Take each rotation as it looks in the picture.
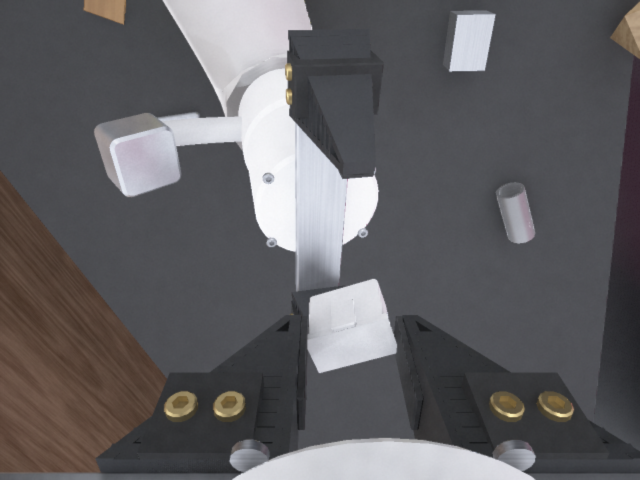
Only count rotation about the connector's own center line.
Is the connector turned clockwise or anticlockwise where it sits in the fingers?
anticlockwise
